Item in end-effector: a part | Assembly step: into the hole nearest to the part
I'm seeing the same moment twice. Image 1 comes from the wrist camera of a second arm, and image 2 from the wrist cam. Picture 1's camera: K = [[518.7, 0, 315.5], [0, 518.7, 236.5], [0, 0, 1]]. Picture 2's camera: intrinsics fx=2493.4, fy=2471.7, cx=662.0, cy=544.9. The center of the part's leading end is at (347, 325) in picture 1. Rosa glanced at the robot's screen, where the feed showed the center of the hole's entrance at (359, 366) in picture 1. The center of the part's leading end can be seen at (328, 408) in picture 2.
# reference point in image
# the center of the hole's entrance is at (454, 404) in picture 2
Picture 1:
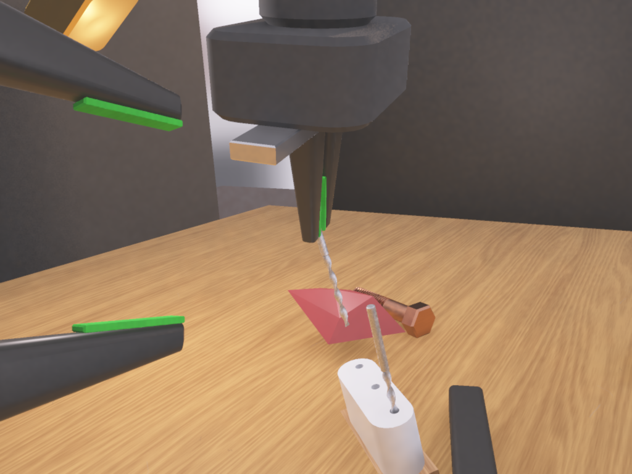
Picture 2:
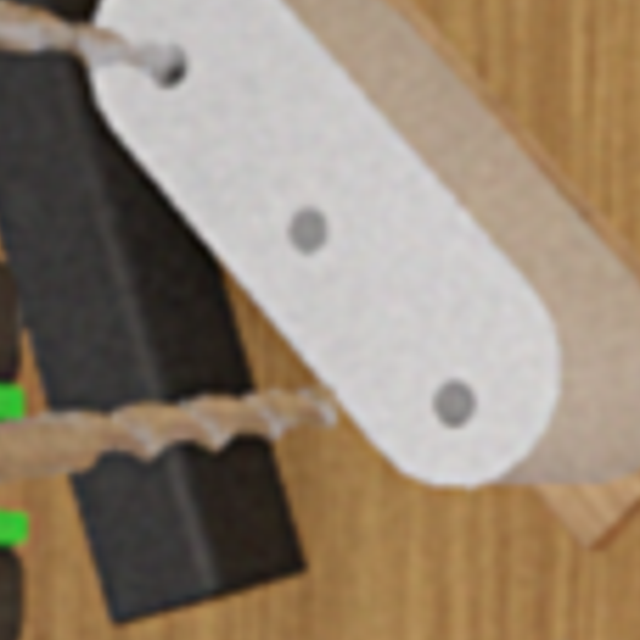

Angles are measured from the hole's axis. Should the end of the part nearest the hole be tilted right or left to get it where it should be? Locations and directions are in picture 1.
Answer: left
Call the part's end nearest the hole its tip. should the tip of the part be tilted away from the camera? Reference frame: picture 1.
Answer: yes
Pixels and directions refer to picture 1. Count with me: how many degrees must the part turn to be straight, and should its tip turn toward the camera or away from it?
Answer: 7.2 degrees, away from the camera.
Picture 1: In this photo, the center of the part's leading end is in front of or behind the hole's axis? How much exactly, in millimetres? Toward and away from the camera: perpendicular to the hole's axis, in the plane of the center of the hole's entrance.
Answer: Behind, 1.4 mm
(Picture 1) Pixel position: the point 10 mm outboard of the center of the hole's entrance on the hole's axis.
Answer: (354, 347)
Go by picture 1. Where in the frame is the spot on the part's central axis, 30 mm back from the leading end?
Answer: (327, 261)
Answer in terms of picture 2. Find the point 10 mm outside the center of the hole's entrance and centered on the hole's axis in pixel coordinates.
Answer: (387, 400)
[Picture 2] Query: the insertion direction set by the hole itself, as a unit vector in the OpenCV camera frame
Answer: [0.40, -0.03, 0.92]
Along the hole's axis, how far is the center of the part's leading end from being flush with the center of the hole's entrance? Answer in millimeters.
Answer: 20.5 mm
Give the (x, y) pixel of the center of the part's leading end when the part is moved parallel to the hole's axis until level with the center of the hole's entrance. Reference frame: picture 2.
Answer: (470, 414)
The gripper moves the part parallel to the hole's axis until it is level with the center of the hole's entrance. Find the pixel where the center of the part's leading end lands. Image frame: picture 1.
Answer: (357, 365)
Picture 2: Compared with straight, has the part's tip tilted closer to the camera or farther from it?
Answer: Farther from the camera.
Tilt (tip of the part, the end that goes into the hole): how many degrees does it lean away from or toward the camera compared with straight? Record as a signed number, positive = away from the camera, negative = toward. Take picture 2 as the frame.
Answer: 6.6°
